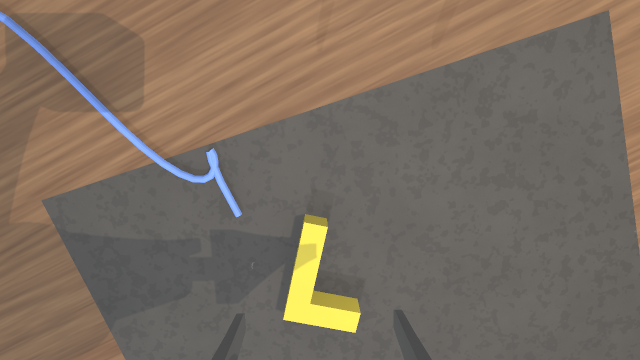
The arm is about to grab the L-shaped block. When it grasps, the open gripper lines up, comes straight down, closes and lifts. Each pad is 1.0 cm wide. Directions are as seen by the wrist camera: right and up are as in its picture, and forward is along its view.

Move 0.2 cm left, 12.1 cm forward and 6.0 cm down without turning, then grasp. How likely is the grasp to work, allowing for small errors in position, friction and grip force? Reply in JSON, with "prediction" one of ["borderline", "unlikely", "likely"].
{"prediction": "unlikely"}

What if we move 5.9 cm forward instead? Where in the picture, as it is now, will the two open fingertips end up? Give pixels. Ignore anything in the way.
[267, 279] and [371, 277]

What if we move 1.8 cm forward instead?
[253, 304] and [385, 301]
